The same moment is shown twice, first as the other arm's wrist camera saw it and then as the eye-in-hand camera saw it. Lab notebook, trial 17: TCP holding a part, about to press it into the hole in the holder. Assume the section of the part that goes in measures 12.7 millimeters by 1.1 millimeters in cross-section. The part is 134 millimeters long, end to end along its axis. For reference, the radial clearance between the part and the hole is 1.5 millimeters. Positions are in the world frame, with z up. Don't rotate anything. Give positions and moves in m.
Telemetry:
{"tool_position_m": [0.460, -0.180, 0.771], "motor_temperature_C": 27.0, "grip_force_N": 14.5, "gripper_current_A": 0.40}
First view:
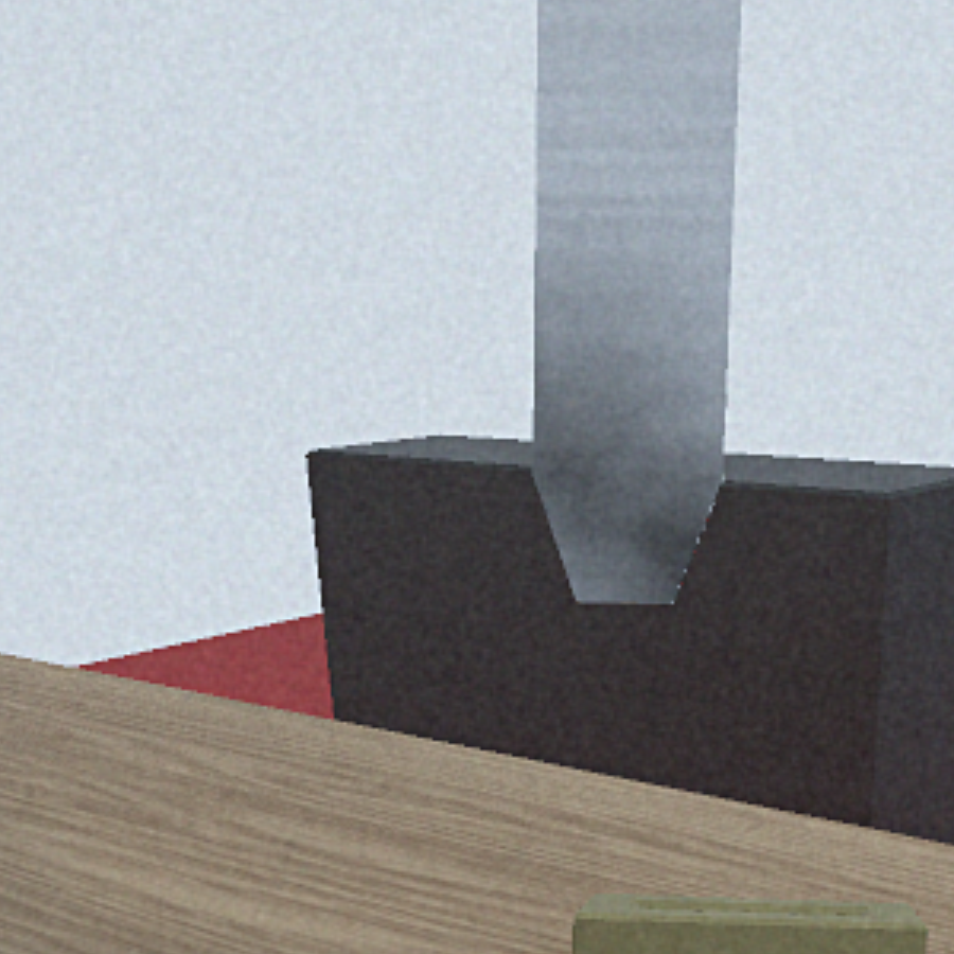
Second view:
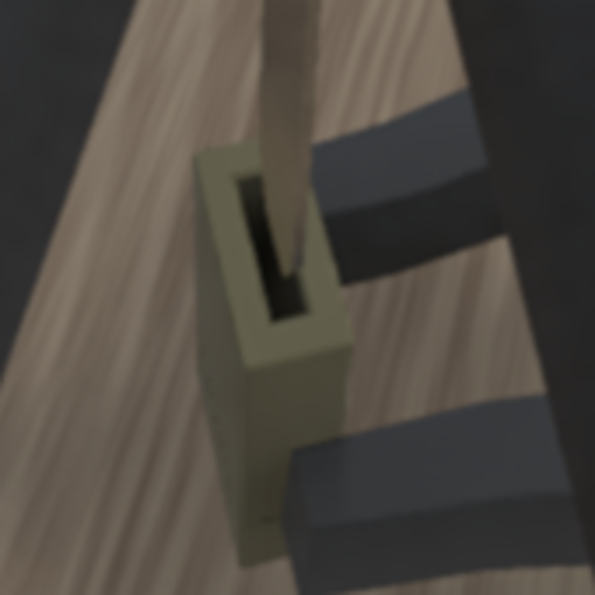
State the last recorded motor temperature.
27.0 C
